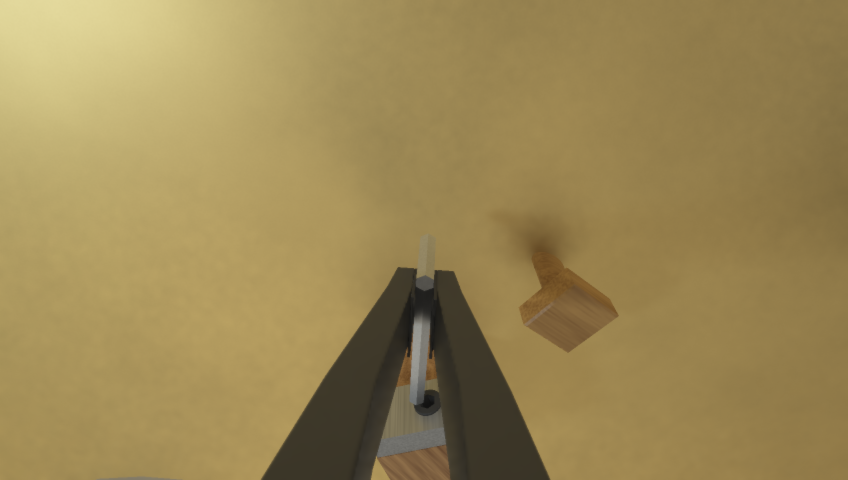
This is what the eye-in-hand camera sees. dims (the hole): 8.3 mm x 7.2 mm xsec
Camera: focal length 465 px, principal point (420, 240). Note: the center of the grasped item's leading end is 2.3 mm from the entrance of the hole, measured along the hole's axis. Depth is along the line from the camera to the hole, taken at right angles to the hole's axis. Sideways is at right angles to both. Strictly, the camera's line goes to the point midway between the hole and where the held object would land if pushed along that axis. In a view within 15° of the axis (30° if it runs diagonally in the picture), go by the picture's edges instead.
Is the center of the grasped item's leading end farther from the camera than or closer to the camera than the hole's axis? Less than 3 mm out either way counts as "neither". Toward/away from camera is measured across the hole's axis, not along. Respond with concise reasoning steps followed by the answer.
Leading end at (416, 399), hole at (427, 401)
Gap along the axis ≈ 2.3 mm
Pushed straight in, it lands at (418, 402)
Its miss has a component of 3.7 px farther from the camera
Scale that way ≈ 1.67 px/mm
Offset = 3.7 / 1.67 = 2.2 mm
Final answer: neither
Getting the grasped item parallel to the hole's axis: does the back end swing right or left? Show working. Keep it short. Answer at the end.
Leading end at (416, 399)
50 mm back along its center line: (422, 322)
If it were straight, that would be at (382, 327)
The difference has a component of 38.2 px right
At about 2.38 px/mm, that's 38.2 / 2.38 = 16.1 mm
Its back end leans asin(16.1 / 50) = 19° that way, so its leading end points left
Final answer: Left
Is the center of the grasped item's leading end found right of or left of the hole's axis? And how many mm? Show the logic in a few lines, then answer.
Leading end at (416, 399), hole at (427, 401)
Gap along the axis ≈ 2.3 mm
Pushed straight in, it lands at (418, 402)
Its miss has a component of 8.8 px left
Scale that way ≈ 2.09 px/mm
Offset = 8.8 / 2.09 = 4.2 mm
Final answer: Left, 4.2 mm
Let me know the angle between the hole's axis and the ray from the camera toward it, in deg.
39 degrees
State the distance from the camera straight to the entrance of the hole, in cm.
23.7 cm
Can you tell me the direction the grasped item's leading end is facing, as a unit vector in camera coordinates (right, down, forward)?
[-0.05, 0.84, 0.55]
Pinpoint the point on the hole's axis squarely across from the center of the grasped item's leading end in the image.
(426, 398)
